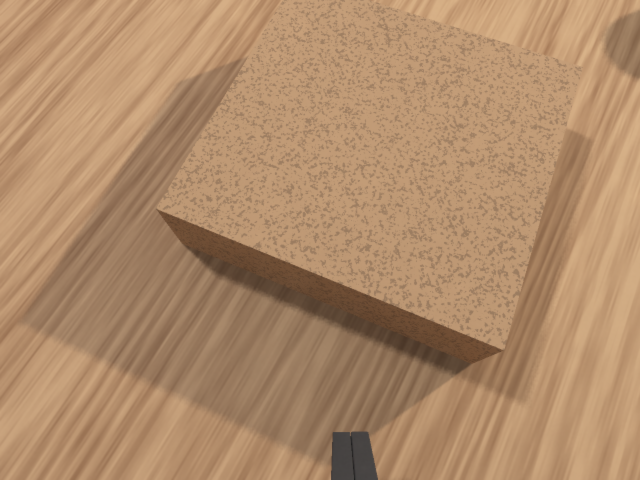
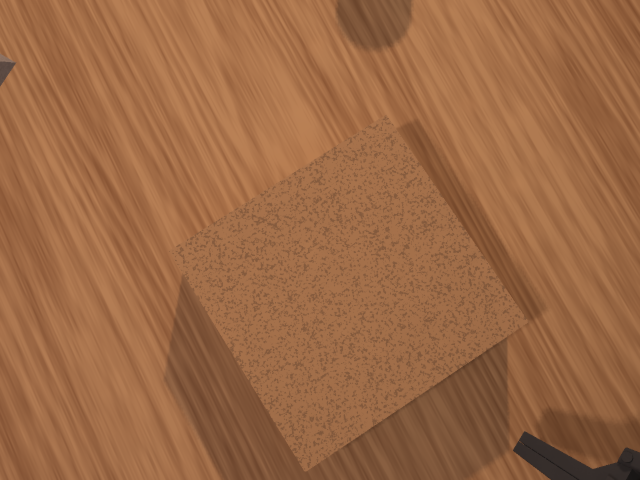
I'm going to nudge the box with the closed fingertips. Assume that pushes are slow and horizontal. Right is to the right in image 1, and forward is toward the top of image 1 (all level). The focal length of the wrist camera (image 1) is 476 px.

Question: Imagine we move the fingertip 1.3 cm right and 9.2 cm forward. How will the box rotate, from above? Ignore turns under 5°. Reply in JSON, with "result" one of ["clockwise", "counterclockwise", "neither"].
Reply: {"result": "neither"}

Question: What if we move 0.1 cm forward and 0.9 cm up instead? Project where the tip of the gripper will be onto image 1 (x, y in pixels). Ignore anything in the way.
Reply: (352, 451)
